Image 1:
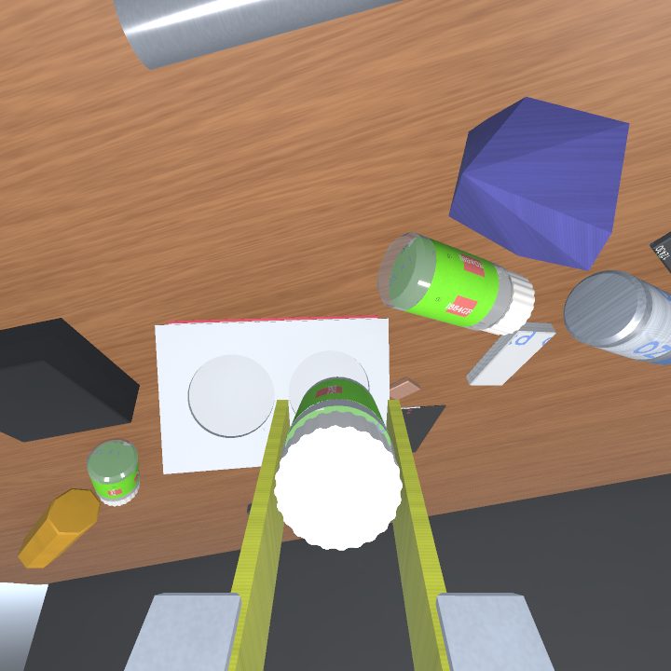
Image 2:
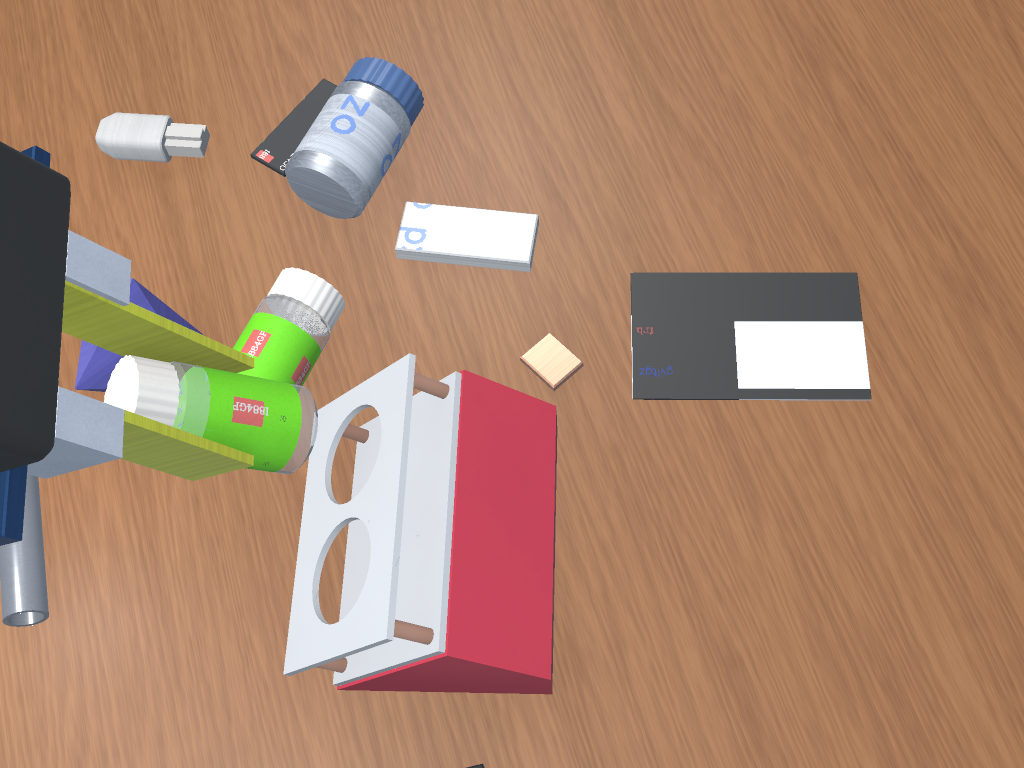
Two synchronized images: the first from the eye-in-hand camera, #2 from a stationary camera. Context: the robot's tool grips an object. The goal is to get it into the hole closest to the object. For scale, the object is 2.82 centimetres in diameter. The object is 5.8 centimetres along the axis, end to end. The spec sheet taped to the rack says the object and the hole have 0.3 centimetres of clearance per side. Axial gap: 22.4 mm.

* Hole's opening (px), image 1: [329, 391]
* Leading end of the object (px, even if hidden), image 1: [338, 414]
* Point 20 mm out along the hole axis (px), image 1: [336, 402]
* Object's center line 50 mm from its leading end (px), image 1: [338, 472]
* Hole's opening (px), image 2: [352, 453]
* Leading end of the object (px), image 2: [298, 430]
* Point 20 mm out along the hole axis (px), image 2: [299, 436]
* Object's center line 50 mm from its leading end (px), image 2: [147, 405]
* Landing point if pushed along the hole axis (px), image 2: [358, 450]
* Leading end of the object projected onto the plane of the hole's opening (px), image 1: [330, 400]
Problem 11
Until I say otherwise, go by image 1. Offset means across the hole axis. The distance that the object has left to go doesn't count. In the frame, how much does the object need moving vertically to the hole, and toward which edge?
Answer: 3.8 mm, toward the top edge
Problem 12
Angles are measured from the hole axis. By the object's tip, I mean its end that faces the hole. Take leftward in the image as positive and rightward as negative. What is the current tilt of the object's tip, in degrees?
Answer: -8°
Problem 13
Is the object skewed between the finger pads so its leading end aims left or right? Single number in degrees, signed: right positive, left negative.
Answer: 0
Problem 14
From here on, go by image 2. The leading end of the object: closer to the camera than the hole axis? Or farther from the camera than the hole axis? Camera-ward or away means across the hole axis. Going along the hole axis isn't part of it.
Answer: Closer
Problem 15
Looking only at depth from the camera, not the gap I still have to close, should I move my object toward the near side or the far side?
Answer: Toward the far side.
